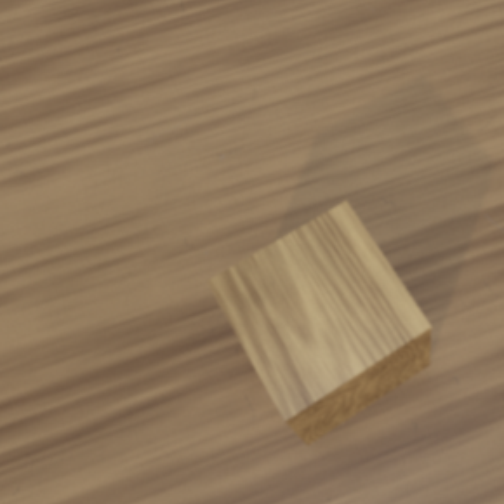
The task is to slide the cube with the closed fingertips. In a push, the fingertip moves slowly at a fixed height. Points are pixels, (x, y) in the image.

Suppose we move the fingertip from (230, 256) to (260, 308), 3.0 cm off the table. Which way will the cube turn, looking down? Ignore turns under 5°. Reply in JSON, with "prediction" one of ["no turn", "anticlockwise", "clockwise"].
{"prediction": "anticlockwise"}

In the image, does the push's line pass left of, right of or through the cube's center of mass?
Left of it

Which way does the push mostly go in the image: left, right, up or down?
down
